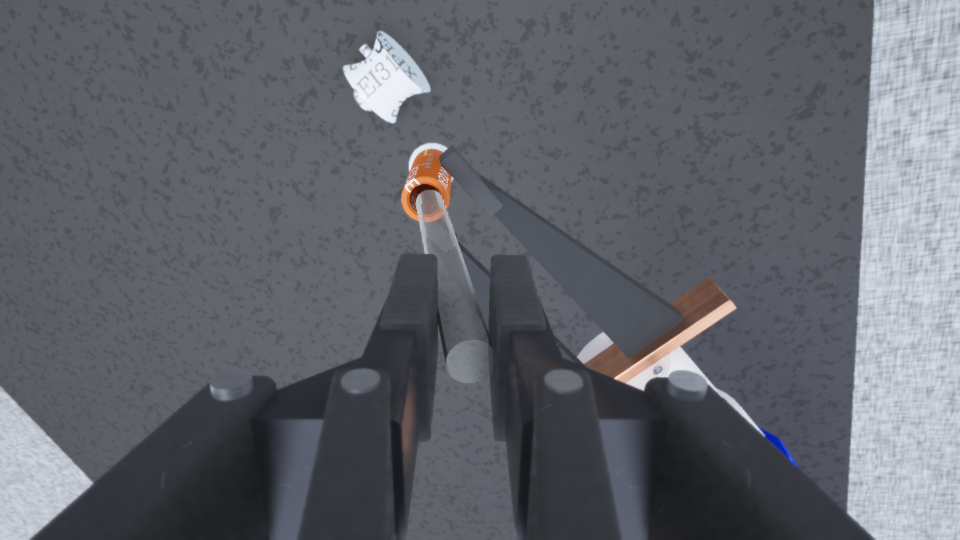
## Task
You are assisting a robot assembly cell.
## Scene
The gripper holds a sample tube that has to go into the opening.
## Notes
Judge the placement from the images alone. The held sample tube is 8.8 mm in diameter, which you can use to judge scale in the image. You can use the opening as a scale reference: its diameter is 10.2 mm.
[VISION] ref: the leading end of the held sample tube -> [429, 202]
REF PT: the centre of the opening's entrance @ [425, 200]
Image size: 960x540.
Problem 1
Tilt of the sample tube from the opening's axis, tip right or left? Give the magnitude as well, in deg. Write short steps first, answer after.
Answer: Tip at [429, 202]
50 mm back along its center line: [446, 266]
If it were straight, that would be at [417, 265]
The difference has a component of 28.9 px right
At about 4.27 px/mm, that's 28.9 / 4.27 = 6.8 mm
Its back end leans asin(6.8 / 50) = 8° that way, so its tip points left
So: Left, 8 degrees
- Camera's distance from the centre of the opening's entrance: 18.5 cm
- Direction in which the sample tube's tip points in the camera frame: [-0.17, -0.41, 0.90]
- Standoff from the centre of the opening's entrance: 2.2 mm
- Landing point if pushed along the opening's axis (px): [430, 200]
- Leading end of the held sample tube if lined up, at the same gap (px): [424, 202]
